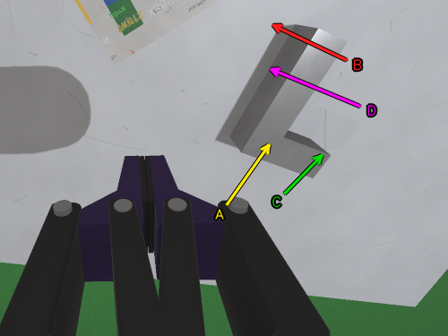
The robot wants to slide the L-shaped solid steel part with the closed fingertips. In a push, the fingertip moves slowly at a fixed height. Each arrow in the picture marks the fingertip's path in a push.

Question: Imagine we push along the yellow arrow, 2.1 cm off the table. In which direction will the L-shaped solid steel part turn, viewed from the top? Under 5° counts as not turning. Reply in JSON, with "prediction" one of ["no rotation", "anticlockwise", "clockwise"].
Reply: {"prediction": "no rotation"}

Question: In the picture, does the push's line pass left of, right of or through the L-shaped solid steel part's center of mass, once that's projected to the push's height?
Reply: Through it

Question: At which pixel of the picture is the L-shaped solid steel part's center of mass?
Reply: (283, 113)

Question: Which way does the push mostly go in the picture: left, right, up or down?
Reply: up

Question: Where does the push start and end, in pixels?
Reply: From (227, 204) to (268, 145)
